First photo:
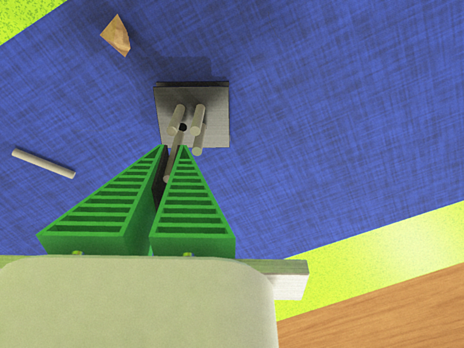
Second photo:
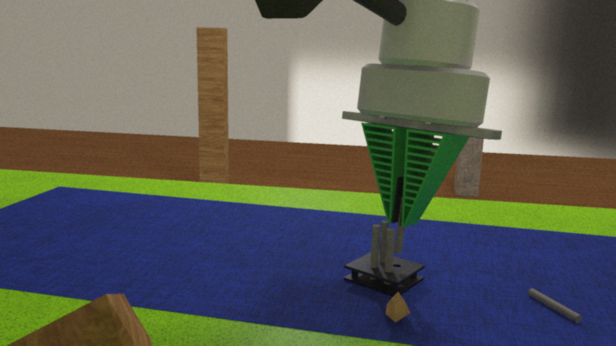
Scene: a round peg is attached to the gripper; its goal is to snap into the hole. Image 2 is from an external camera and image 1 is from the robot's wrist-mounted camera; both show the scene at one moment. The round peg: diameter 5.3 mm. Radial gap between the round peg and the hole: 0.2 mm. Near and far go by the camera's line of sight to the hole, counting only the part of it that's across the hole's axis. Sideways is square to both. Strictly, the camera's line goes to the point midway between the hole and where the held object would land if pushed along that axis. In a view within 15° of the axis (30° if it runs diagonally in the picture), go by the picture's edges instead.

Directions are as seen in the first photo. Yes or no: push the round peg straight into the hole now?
No. Tilt the round peg's rear end 2 degrees to the left and 7 degrees nearer to the camera, pivoting on its tip. Then guide it straight in.
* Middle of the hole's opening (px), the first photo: (182, 127)
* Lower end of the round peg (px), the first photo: (180, 134)
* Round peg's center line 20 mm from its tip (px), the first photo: (174, 155)
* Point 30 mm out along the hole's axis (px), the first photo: (174, 151)
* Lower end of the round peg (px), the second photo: (397, 252)
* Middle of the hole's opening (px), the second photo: (396, 265)
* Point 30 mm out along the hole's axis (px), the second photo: (399, 225)
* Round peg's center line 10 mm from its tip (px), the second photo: (399, 238)
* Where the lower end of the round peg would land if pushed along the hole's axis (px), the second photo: (396, 265)
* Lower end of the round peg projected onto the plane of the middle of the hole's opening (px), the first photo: (182, 127)
